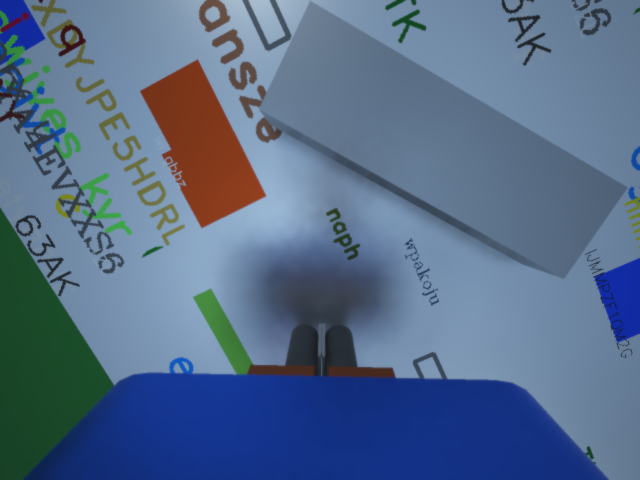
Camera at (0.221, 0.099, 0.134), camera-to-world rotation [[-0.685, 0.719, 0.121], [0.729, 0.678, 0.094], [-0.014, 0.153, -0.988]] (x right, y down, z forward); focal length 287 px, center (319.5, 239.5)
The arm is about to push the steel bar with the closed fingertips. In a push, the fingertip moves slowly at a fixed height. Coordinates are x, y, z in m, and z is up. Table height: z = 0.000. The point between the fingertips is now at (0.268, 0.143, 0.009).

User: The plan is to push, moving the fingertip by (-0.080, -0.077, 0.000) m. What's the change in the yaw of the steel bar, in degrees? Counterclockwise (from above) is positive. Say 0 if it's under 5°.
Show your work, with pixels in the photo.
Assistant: The push goes from (321, 336) to (317, 81).
In the photo, it goes mostly up.
The center of mass is at (433, 153).
The push's line passes left of the center of mass.
Pushing up, left of the center of mass, turns it clockwise.
Answer: -24
